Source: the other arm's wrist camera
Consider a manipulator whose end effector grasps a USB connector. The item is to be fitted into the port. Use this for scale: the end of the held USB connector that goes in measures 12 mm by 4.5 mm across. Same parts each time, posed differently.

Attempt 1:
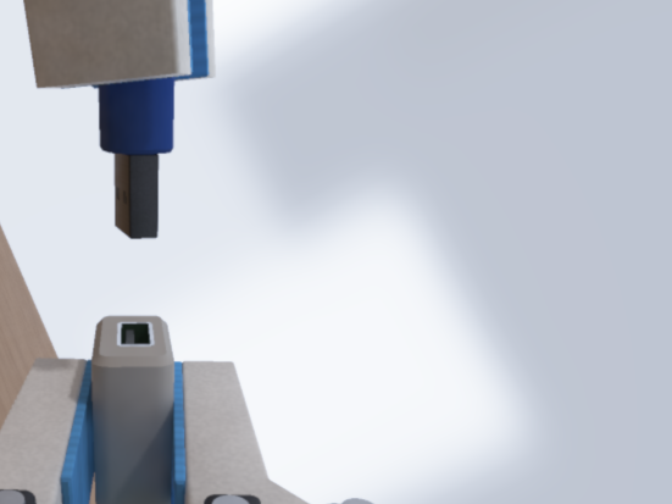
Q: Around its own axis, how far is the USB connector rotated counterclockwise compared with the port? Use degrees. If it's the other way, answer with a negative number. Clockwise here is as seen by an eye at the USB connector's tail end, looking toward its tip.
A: 11.6
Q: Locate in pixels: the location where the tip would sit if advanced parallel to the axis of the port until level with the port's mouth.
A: (135, 333)

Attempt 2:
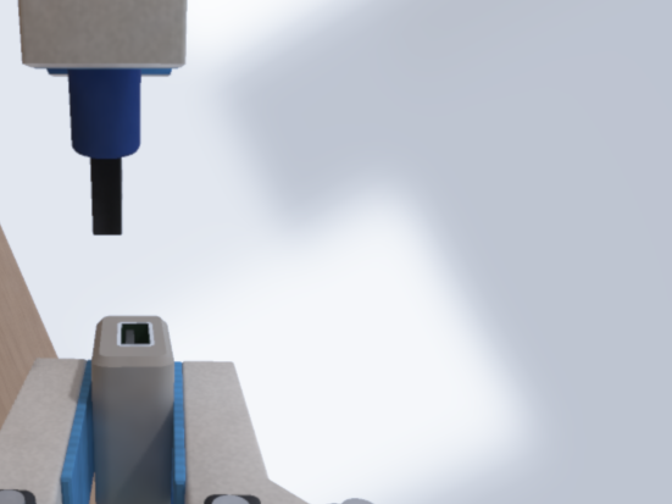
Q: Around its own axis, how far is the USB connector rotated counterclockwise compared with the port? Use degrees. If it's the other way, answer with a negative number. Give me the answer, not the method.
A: 0.0
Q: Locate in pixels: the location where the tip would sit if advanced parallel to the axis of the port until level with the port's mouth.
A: (110, 333)

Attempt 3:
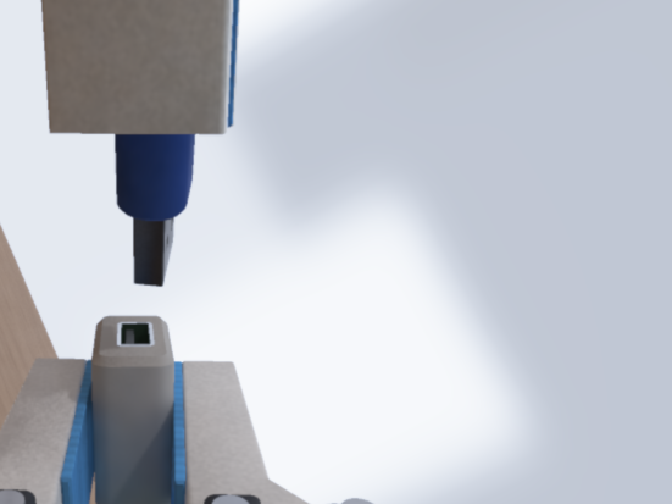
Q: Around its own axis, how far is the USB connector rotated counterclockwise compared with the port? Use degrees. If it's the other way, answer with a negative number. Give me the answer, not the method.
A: -10.3
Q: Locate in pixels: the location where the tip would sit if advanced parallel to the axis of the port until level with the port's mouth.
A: (153, 342)

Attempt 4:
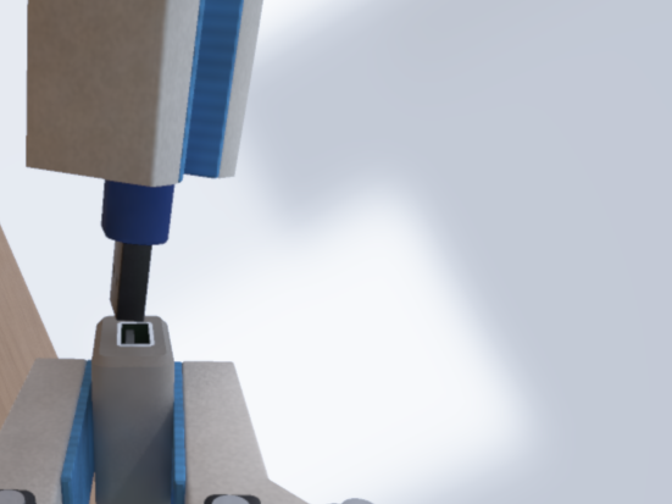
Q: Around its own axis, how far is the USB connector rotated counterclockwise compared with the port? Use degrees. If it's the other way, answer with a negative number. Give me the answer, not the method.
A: 6.1
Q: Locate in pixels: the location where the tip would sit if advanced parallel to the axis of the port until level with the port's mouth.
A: (126, 338)

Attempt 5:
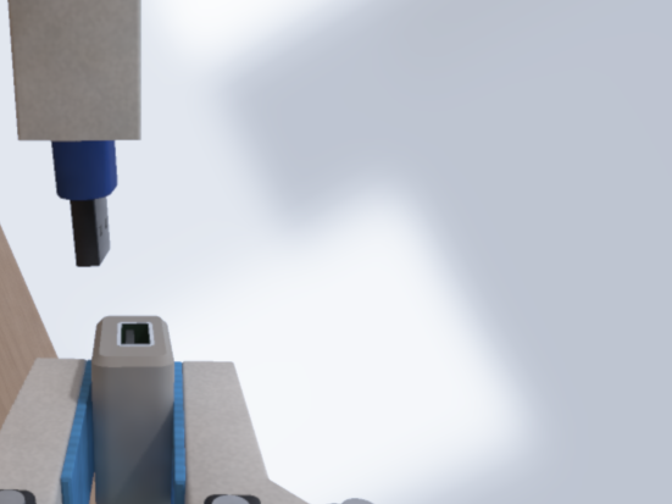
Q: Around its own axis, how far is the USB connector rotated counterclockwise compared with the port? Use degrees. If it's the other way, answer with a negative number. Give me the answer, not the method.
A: -8.4
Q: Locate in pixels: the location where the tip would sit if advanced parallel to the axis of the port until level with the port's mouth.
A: (95, 304)
